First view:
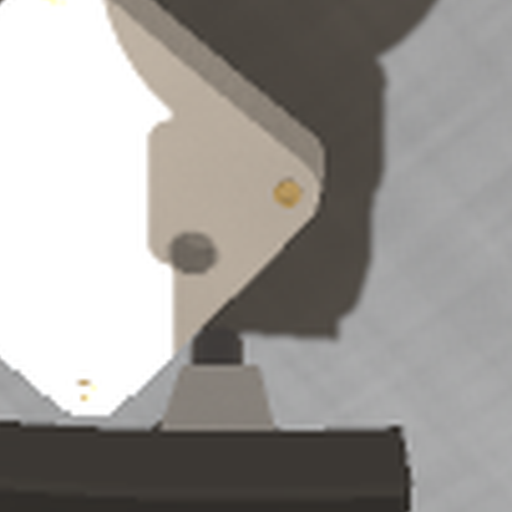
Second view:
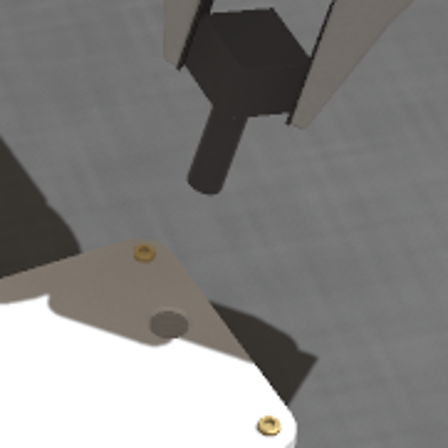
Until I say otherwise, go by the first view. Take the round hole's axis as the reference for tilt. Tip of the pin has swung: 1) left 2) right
1
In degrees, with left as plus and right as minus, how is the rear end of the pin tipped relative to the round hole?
-10°
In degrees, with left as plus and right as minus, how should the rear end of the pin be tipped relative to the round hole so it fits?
+10°
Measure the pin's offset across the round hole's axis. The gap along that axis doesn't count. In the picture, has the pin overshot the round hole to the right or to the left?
It has overshot to the right.
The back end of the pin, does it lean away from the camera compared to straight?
Yes
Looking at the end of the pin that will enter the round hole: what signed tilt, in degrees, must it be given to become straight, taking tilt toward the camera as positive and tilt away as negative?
-9°
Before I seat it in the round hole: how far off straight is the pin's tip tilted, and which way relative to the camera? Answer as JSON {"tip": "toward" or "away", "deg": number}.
{"tip": "toward", "deg": 9}
